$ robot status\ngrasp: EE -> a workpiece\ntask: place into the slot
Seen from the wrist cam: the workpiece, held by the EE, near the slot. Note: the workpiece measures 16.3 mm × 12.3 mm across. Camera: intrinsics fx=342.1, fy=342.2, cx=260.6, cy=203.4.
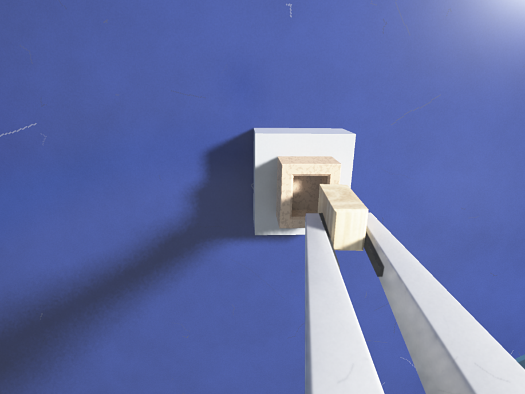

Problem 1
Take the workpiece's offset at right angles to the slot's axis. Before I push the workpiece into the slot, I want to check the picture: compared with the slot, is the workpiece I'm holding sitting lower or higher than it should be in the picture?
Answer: lower
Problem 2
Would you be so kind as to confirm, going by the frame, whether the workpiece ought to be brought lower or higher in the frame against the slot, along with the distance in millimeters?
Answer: Higher, 2 mm
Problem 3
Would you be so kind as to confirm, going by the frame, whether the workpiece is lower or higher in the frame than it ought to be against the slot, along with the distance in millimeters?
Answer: Lower, 2 mm
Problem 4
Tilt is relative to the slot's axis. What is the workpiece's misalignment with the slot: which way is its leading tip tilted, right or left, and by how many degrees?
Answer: Right, 4 degrees
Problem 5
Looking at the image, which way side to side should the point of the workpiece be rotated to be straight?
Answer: Left
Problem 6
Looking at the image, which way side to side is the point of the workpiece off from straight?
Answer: Right
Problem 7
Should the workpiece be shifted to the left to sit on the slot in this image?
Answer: Yes
